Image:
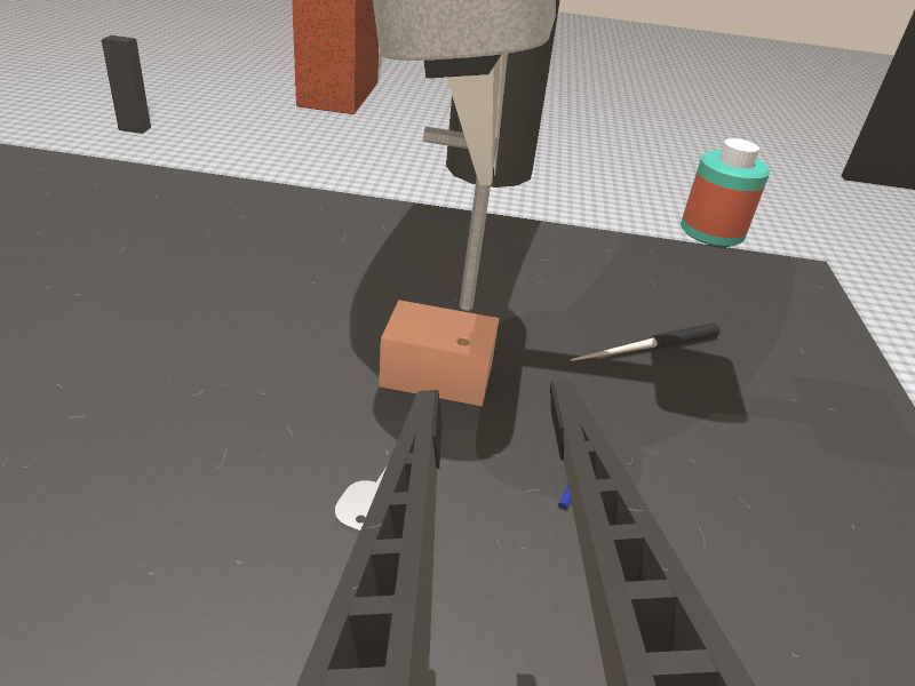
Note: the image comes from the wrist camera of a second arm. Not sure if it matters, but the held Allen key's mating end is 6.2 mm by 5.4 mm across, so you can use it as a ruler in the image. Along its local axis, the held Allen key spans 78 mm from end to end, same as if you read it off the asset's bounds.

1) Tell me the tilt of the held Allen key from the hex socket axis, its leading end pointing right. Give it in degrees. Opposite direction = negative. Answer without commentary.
-1
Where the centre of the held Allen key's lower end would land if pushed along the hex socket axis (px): [461, 340]
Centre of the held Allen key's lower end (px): [465, 307]
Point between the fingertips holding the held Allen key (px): [487, 180]
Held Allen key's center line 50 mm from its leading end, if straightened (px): [478, 207]
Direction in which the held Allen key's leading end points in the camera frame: [-0.12, 0.85, 0.52]
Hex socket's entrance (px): [463, 341]
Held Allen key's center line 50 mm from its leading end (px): [480, 203]
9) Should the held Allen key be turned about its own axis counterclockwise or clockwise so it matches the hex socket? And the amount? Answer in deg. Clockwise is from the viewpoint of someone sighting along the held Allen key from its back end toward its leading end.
Hard to tell from this view: probably between 13° clockwise and 22° counterclockwise. I'd look again from closer, or from another side.
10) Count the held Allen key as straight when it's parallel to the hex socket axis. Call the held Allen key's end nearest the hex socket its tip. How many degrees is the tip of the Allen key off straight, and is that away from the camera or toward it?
5°, toward the camera
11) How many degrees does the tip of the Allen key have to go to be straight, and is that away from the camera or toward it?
5°, away from the camera
